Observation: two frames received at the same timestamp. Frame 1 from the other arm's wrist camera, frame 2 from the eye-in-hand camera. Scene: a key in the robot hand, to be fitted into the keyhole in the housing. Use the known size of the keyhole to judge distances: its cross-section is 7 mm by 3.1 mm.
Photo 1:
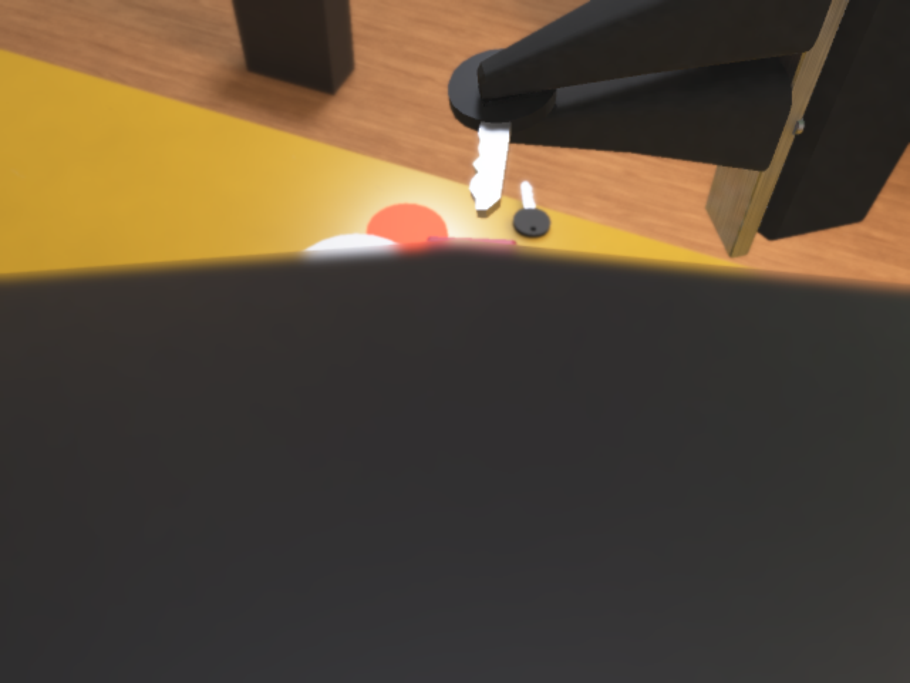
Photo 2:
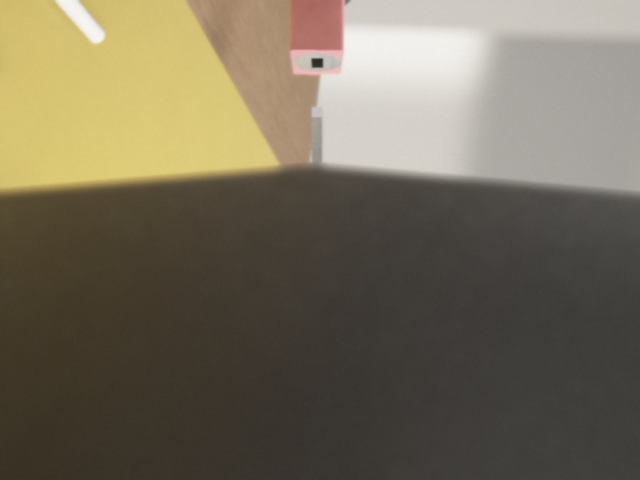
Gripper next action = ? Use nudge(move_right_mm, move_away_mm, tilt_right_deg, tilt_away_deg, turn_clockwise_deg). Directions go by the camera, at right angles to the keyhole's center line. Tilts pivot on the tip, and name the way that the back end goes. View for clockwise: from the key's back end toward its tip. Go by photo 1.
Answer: nudge(0.0, 0.0, 0, 0, 0)
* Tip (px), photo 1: (481, 213)
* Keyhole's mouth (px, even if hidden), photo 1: (474, 259)
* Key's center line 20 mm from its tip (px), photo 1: (493, 141)
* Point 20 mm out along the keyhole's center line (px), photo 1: (487, 181)
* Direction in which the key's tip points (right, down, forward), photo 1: [-0.15, 0.86, -0.49]
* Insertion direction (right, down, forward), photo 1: [-0.15, 0.86, -0.49]
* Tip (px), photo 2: (317, 108)
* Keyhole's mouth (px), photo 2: (317, 63)
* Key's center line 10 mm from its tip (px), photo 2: (317, 147)
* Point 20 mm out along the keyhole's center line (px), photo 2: (317, 142)
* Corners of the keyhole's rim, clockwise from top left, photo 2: (311, 57), (323, 57), (323, 68), (311, 67)
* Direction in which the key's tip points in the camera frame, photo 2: [0.00, -1.00, 0.00]
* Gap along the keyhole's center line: 11.3 mm
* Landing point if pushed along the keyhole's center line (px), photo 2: (317, 63)
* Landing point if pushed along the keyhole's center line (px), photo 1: (474, 259)
